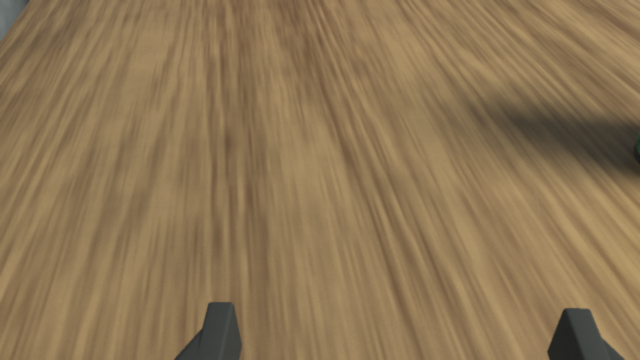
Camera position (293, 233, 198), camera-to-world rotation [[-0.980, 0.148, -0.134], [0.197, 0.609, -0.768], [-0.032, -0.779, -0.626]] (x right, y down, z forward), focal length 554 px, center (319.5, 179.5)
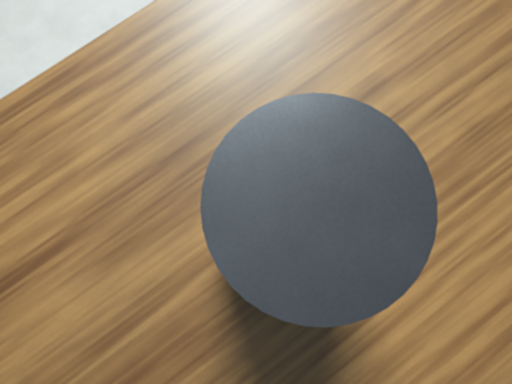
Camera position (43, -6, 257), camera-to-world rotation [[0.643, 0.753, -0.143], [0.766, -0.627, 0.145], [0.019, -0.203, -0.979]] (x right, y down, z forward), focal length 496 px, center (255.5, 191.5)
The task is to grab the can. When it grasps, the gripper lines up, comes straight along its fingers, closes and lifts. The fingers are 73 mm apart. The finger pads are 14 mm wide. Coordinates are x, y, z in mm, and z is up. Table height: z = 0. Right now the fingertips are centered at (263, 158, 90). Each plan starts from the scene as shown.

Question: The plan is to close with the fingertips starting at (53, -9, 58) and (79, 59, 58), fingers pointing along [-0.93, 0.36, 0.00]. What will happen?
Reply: It slips out as the fingers close.

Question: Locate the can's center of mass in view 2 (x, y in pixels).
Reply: (297, 231)

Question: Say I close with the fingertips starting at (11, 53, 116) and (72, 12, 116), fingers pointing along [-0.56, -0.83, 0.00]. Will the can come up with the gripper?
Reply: Yes.

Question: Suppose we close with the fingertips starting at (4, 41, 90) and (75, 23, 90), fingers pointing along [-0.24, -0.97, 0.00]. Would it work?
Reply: Yes.
